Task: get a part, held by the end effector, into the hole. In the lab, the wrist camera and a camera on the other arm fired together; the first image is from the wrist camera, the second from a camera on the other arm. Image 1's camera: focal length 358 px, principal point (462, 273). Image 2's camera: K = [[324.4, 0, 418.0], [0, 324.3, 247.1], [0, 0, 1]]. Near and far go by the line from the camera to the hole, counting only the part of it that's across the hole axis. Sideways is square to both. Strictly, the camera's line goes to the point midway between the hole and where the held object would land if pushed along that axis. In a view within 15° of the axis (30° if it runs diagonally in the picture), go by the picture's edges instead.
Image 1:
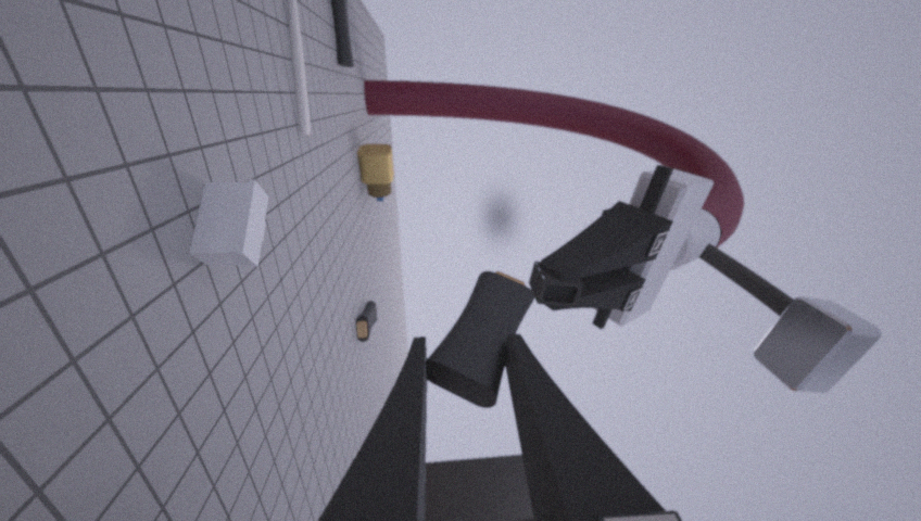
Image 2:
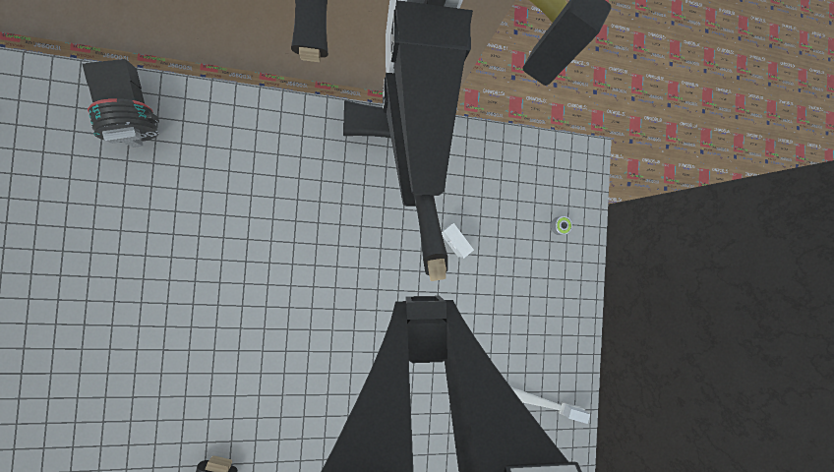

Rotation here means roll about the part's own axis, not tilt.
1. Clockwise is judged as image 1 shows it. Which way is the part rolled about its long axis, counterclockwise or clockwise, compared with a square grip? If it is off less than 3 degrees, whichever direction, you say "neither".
Clockwise
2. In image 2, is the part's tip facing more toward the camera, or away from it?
Toward
